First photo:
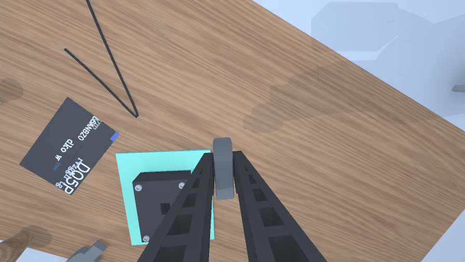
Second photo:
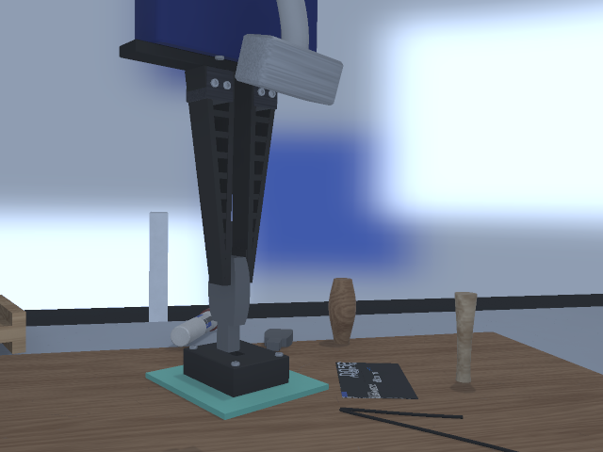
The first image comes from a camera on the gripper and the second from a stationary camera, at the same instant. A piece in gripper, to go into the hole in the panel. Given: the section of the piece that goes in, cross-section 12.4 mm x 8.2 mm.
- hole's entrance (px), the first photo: (165, 209)
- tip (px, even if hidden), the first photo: (222, 145)
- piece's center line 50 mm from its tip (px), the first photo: (224, 175)
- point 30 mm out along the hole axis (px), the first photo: (155, 232)
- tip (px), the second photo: (228, 349)
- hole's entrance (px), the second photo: (235, 353)
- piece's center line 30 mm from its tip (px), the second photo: (228, 298)
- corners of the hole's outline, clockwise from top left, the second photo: (225, 352), (235, 350), (245, 354), (235, 356)
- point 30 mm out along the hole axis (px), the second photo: (236, 313)
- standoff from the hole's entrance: 27 mm
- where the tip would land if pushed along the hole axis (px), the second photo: (227, 395)
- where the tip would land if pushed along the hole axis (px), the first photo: (221, 135)

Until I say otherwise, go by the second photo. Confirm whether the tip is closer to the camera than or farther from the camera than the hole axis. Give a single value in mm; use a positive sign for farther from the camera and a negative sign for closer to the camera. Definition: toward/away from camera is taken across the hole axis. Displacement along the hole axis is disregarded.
-91

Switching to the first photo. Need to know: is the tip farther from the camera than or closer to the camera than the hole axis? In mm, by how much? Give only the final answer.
closer, 86 mm

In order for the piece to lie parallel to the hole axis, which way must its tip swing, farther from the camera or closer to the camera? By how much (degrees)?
0°
